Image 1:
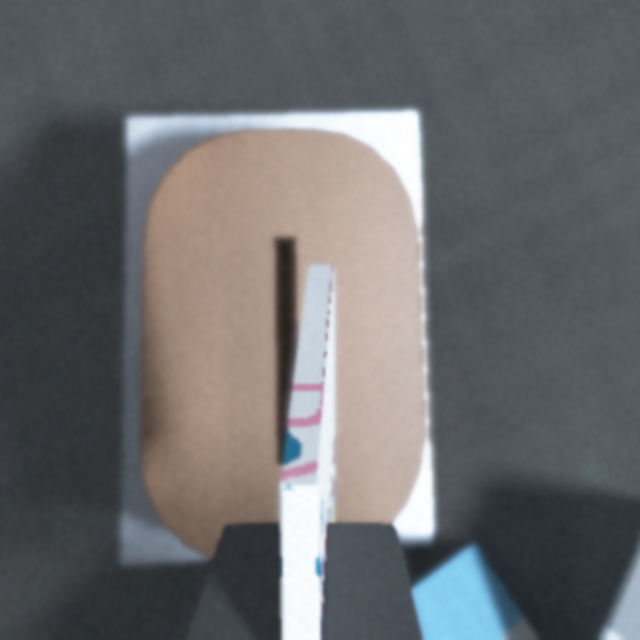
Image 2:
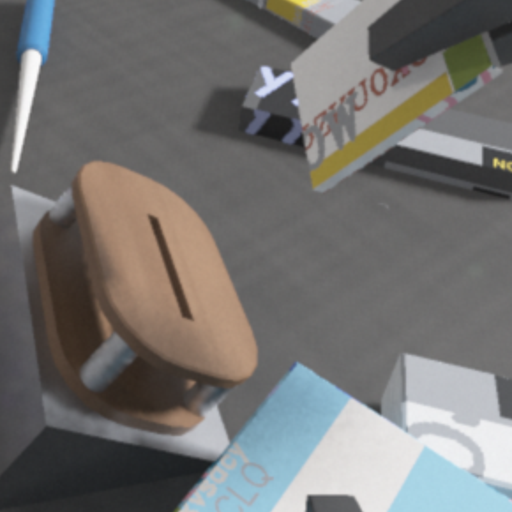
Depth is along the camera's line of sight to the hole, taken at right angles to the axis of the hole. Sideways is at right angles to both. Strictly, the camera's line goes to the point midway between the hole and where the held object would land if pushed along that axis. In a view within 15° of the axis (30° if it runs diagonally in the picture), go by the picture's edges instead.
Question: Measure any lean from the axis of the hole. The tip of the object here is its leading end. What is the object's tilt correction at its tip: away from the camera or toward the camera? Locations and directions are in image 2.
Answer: The tip needs 20° toward the camera.
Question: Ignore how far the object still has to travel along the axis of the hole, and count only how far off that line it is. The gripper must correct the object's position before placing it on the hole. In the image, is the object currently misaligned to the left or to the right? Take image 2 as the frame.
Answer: To the right
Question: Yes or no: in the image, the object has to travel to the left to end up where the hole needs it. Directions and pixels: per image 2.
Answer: Yes
